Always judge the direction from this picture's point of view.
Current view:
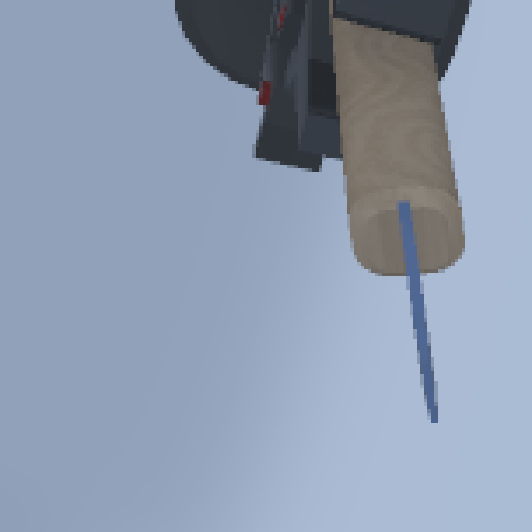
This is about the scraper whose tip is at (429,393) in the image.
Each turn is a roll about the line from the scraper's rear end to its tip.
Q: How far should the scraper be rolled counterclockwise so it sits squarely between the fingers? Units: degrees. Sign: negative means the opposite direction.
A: -21

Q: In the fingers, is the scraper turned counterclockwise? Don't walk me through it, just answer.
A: Yes
